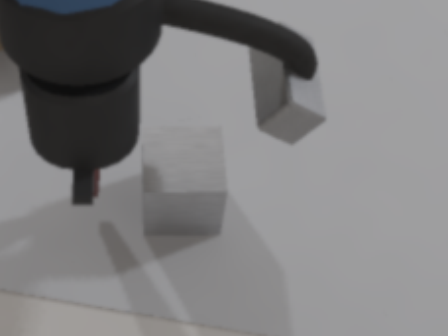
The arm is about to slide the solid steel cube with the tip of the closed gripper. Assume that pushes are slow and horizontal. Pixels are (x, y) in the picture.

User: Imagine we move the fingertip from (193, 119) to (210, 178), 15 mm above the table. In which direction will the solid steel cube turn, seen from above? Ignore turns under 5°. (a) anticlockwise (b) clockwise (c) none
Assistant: b
